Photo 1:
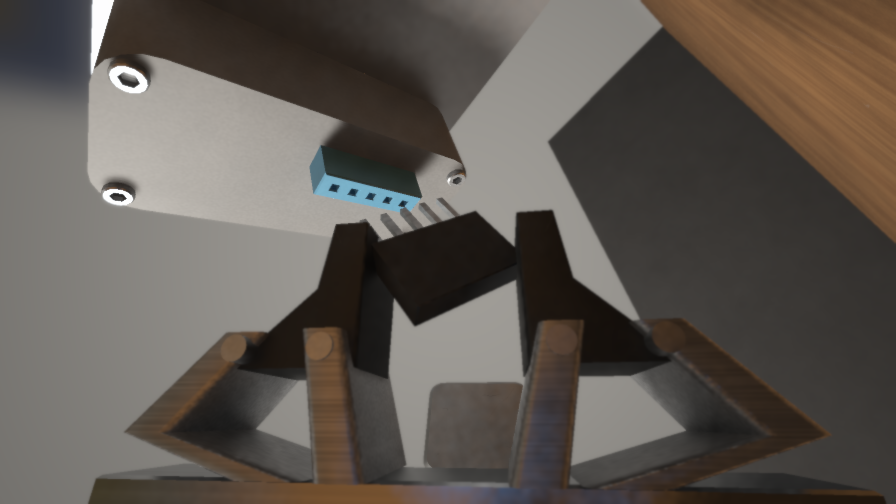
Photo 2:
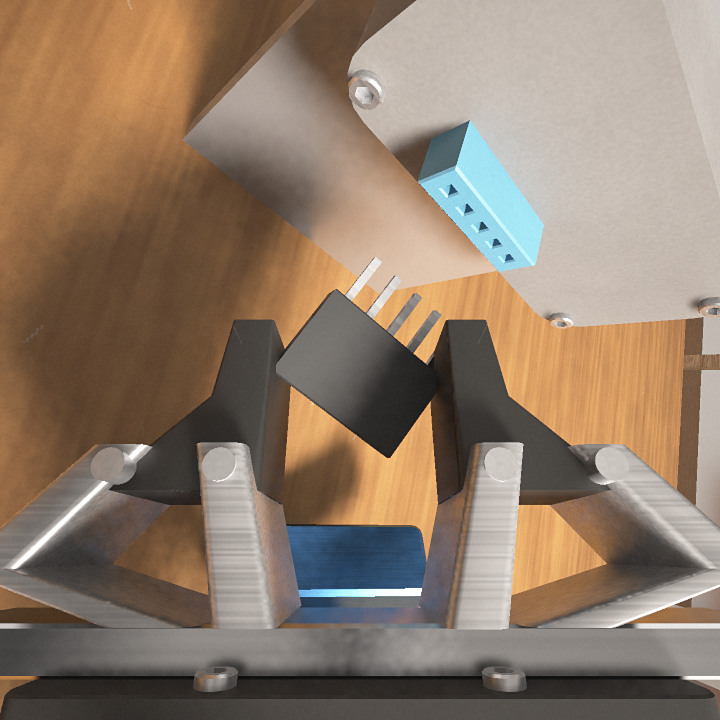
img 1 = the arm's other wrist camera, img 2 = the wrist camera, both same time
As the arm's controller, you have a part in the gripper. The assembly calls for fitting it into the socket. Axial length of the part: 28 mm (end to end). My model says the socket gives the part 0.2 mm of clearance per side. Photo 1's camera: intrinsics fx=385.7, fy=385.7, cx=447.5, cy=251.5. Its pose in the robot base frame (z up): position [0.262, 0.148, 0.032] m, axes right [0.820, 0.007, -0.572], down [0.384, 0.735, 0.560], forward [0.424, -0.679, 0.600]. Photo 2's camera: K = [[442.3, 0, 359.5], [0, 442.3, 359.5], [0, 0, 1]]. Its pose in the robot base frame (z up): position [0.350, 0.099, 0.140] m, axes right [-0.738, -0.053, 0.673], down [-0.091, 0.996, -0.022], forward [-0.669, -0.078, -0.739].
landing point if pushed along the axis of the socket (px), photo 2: (434, 239)
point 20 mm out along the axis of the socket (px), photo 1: (387, 259)
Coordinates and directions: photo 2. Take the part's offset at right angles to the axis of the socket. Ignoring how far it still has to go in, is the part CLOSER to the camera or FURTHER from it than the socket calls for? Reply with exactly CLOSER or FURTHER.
FURTHER
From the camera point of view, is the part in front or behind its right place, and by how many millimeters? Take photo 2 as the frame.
Behind, 6.6 mm
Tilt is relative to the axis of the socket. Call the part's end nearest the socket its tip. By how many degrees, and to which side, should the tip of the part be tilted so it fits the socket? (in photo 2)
20° to the left
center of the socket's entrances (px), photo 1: (371, 196)
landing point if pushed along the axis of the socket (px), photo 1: (391, 170)
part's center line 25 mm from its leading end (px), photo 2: (338, 401)
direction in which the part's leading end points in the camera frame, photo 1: [-0.56, -0.62, 0.55]
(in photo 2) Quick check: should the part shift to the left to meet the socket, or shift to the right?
It should shift to the right.
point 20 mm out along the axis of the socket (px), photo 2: (454, 324)
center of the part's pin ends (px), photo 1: (402, 210)
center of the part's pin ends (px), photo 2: (417, 295)
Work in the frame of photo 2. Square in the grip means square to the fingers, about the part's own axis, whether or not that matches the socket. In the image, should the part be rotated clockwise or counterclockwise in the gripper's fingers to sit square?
counterclockwise
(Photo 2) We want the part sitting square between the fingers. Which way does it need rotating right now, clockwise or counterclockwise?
It needs rotating counterclockwise, by 19°.
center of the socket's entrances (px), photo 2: (480, 227)
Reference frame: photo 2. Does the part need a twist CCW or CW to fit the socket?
It needs a 22° twist CW.
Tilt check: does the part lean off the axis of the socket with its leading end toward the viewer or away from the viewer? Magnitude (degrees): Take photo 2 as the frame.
toward, 5°
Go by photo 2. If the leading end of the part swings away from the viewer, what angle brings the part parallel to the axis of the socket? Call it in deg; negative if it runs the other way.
5
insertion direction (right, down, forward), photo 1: [-0.28, -0.82, 0.50]
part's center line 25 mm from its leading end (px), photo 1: (466, 281)
